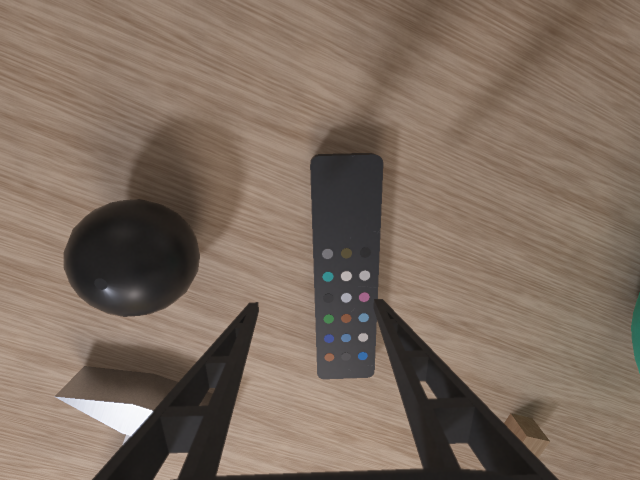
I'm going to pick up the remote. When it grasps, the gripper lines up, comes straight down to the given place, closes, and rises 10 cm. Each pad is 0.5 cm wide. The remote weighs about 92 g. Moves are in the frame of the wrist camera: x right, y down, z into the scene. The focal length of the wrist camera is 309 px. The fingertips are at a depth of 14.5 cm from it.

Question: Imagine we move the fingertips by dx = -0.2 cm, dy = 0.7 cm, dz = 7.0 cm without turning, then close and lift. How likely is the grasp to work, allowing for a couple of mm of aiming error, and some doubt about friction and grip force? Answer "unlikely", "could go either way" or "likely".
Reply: unlikely
